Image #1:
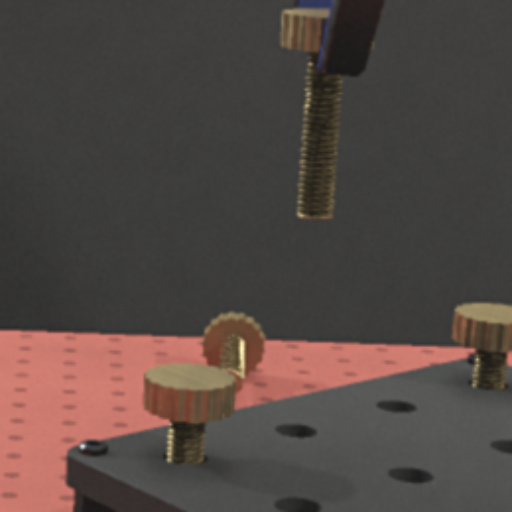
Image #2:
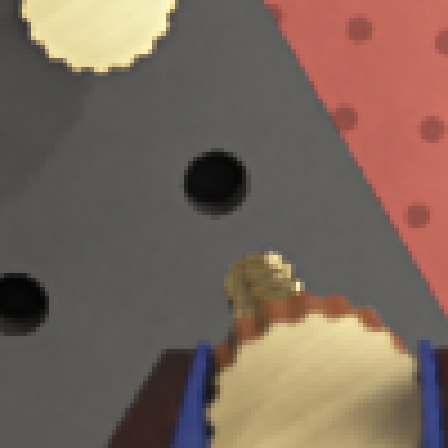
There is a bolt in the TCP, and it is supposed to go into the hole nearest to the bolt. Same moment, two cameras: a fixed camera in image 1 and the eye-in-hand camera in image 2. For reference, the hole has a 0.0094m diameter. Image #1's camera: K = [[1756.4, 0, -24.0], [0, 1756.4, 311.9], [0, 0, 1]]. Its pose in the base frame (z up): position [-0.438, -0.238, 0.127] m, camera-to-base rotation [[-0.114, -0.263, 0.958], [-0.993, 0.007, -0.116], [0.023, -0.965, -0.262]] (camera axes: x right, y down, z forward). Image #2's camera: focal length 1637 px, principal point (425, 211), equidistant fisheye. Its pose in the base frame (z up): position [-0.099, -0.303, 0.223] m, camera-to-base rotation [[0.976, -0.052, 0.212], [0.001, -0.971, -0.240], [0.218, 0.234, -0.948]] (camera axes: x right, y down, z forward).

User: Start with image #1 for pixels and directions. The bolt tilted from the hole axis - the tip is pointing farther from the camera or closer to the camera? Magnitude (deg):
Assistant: 0 degrees
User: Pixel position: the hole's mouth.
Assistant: (296, 430)
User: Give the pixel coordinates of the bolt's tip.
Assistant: (314, 216)
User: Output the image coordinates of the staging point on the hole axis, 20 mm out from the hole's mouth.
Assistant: (302, 344)
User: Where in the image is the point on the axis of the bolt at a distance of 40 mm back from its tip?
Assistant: (327, 29)
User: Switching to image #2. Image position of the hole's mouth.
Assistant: (216, 183)
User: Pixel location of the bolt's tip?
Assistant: (259, 284)
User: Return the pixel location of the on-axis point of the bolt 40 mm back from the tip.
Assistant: (313, 407)
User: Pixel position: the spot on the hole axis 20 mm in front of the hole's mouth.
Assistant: (230, 217)
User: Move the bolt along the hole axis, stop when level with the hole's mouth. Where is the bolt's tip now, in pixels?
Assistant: (217, 188)
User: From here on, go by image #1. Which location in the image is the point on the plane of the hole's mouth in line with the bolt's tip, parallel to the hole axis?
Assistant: (298, 430)
